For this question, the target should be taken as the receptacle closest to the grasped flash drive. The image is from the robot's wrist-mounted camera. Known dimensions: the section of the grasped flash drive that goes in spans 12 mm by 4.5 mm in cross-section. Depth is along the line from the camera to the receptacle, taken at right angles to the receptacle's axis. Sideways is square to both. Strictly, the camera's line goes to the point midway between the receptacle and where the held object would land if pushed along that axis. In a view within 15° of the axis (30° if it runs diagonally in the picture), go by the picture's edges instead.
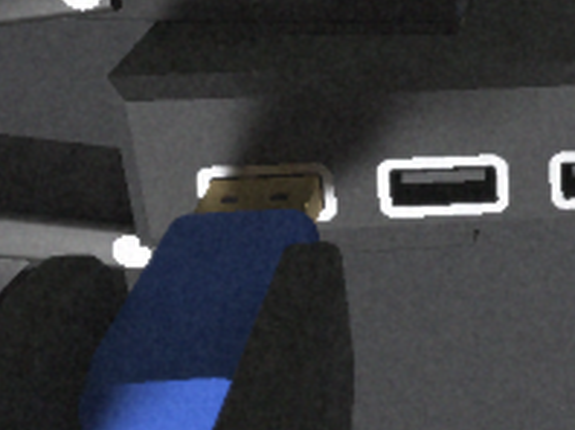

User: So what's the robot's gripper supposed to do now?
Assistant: It's lined up and straight, so push it straight in.
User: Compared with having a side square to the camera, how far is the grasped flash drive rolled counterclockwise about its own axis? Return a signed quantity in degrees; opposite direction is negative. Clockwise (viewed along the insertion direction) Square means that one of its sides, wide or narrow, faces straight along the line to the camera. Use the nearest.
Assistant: +28
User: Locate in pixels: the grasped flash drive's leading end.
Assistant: [267, 195]
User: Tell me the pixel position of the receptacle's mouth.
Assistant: [267, 194]
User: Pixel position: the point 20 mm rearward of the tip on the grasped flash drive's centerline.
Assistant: [229, 278]
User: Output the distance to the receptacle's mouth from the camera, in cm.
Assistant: 15.9 cm
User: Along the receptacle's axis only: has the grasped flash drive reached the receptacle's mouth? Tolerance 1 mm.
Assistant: yes
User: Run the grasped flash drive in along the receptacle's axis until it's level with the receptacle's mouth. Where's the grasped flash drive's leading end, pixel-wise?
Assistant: [267, 194]
